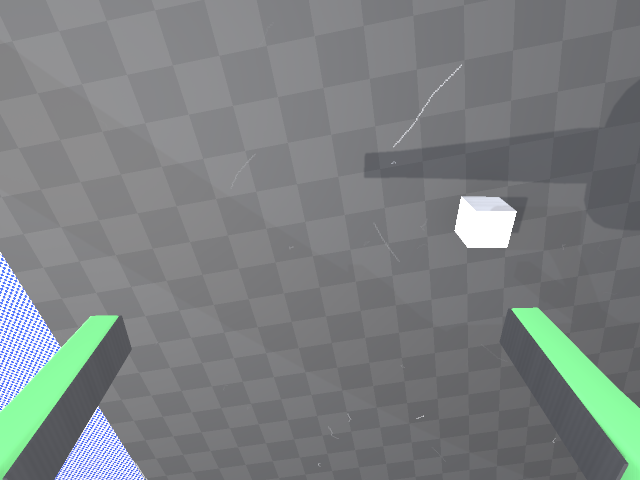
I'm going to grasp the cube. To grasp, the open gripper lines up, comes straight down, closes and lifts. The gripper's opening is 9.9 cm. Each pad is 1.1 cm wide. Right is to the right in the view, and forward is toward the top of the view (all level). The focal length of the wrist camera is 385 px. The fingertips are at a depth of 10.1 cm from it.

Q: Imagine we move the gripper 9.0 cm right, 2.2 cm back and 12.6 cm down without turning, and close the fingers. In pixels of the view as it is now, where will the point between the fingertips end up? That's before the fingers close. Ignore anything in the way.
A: (467, 215)

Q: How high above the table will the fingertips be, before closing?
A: 2.0 cm

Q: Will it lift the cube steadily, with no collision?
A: Yes

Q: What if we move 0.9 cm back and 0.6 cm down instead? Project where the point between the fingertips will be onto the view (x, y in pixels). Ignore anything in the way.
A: (316, 340)

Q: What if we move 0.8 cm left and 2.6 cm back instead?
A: (290, 400)
